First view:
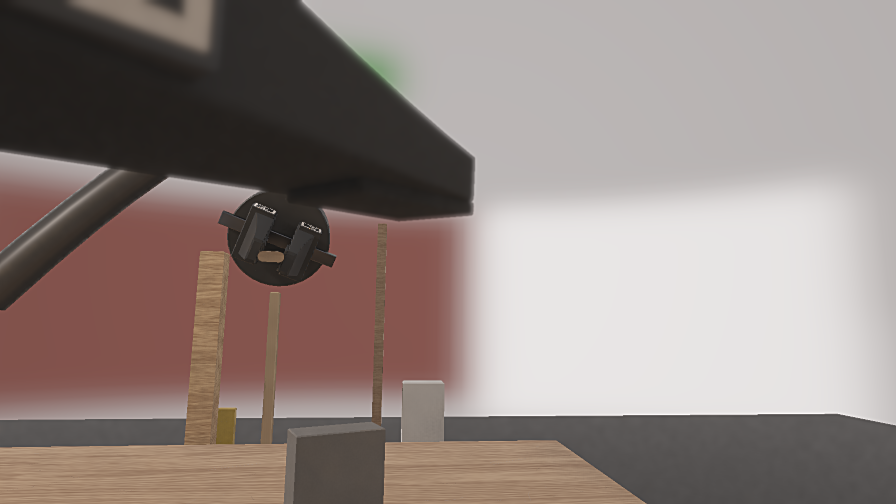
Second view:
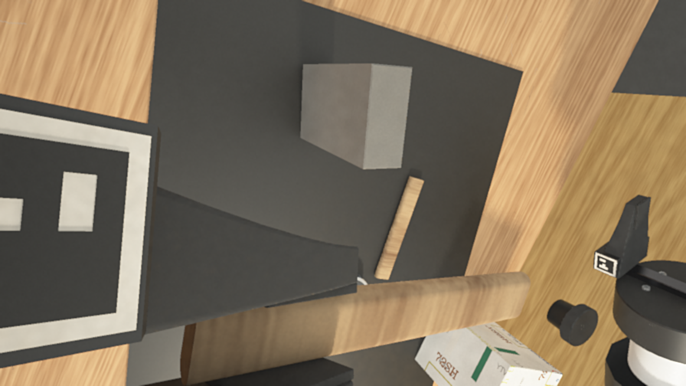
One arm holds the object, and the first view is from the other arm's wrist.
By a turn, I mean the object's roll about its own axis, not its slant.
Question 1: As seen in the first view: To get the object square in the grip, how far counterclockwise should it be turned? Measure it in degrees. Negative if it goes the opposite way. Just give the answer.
-19
